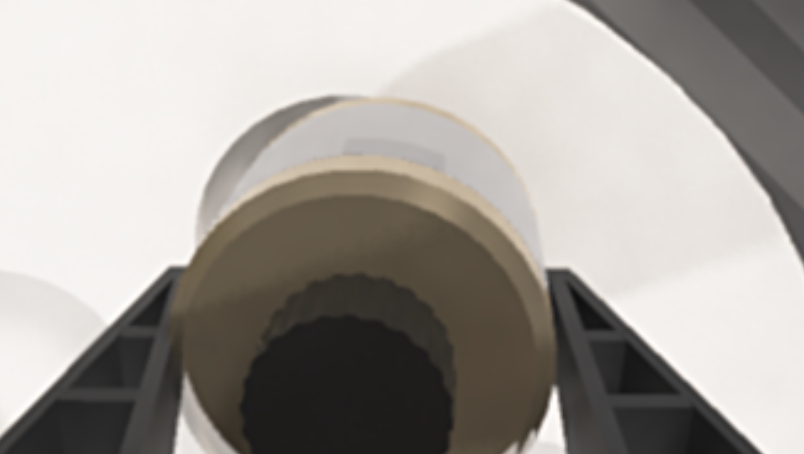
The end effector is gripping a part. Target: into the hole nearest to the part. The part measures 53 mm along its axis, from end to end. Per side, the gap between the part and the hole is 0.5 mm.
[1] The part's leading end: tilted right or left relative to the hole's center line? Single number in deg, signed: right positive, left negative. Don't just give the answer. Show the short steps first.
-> Leading end at (382, 247)
50 mm back along its center line: (348, 404)
If it were straight, that would be at (393, 409)
The difference has a component of 45.4 px left
At about 10.67 px/mm, that's 45.4 / 10.67 = 4.3 mm
Its tail end leans asin(4.3 / 50) = 5° that way, so its leading end points right
Answer: 5
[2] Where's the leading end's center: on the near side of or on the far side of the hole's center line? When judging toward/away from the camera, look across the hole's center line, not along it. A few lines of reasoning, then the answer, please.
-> Leading end at (382, 247), hole at (344, 243)
Gap along the axis ≈ 7.7 mm
Pushed straight in, it lands at (381, 229)
Its miss has a component of 13.4 px to the near side
Scale that way ≈ 7.1 px/mm
Offset = 13.4 / 7.1 = 1.9 mm
Answer: Near side
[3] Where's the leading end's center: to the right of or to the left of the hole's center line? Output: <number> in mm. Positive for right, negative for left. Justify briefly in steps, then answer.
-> Leading end at (382, 247), hole at (344, 243)
Gap along the axis ≈ 7.7 mm
Pushed straight in, it lands at (381, 229)
Its miss has a component of 36.7 px right
Scale that way ≈ 7.44 px/mm
Offset = 36.7 / 7.44 = 4.9 mm
Answer: 4.9
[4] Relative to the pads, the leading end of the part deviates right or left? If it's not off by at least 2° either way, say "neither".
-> Right
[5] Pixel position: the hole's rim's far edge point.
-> (348, 383)
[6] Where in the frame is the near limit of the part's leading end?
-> (380, 110)
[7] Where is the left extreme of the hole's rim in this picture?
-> (194, 247)
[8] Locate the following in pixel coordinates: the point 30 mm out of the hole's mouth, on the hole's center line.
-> (343, 323)
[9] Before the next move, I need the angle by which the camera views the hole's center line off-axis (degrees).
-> 18°
